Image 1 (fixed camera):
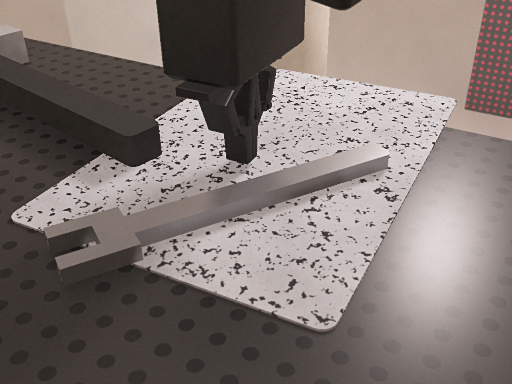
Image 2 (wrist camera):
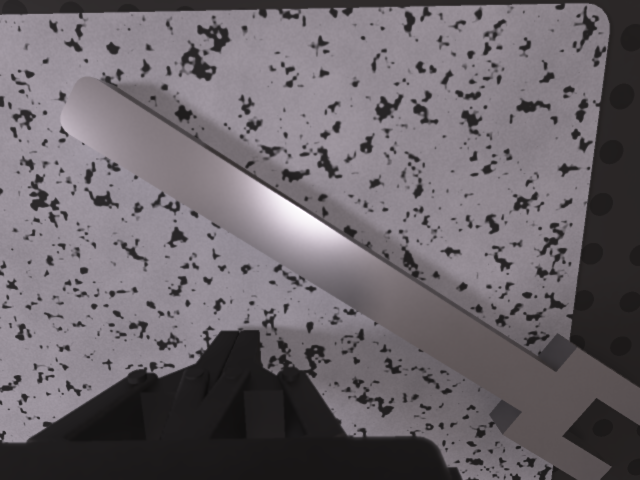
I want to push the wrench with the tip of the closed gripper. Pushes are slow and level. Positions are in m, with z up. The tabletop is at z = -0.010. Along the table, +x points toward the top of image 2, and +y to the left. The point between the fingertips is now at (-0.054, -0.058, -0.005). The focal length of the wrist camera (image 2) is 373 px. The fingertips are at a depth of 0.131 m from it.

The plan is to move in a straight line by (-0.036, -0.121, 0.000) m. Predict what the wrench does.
It slides, and turns counterclockwise by about 10° (seen from above).
